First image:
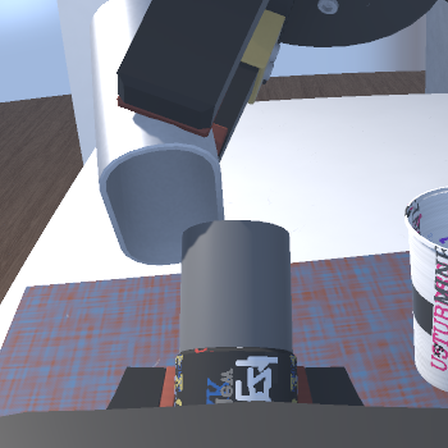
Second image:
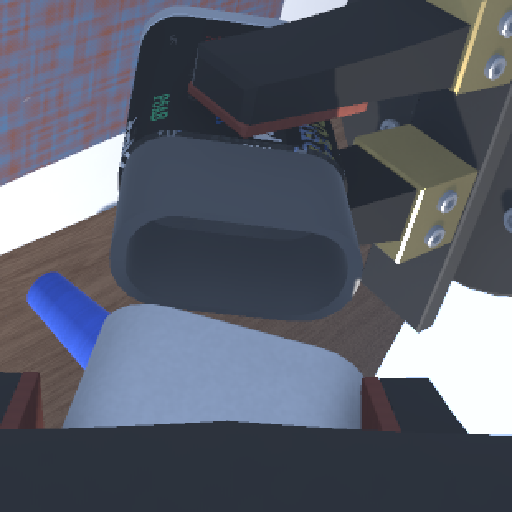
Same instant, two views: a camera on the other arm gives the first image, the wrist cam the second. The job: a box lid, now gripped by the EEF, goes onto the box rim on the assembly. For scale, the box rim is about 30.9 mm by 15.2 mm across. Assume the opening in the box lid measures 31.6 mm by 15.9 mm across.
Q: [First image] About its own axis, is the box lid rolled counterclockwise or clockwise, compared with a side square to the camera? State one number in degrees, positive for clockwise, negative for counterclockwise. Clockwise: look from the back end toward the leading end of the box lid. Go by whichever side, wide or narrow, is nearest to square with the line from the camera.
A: 2

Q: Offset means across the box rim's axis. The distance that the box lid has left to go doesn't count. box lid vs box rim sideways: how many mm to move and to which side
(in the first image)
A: 10.7 mm, right

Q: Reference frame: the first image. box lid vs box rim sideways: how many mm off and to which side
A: 10.7 mm, left

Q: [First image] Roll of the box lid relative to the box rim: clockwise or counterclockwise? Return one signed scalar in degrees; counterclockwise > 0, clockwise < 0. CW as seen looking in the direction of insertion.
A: -1

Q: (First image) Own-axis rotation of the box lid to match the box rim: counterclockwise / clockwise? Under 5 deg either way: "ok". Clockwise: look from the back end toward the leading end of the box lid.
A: ok

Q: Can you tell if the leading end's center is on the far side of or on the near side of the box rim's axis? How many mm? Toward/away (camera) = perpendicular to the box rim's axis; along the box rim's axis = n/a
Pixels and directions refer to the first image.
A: near side, 0.6 mm

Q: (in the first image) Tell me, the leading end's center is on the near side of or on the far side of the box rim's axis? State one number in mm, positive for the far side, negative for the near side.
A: -0.6

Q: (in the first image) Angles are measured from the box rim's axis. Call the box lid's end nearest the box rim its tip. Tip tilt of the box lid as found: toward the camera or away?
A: As found, the tip is tilted 12° toward the camera.

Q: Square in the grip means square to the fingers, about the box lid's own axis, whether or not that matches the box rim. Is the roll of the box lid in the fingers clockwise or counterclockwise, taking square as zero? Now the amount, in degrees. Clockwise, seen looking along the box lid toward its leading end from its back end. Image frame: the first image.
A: clockwise, 7 deg

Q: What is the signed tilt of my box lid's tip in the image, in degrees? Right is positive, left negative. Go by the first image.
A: 10°

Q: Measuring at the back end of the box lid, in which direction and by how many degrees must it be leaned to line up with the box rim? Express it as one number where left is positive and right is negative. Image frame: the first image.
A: -10°
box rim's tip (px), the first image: [235, 255]
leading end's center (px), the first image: [167, 214]
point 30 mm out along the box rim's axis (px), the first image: [234, 88]
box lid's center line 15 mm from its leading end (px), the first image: [156, 140]
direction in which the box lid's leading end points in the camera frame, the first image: [0.18, 0.84, -0.51]
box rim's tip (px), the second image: [237, 268]
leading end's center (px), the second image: [232, 367]
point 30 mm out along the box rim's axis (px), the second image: [246, 470]
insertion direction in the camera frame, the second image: [0.01, -0.56, 0.83]
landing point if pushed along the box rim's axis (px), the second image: [231, 332]
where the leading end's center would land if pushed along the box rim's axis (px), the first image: [165, 252]
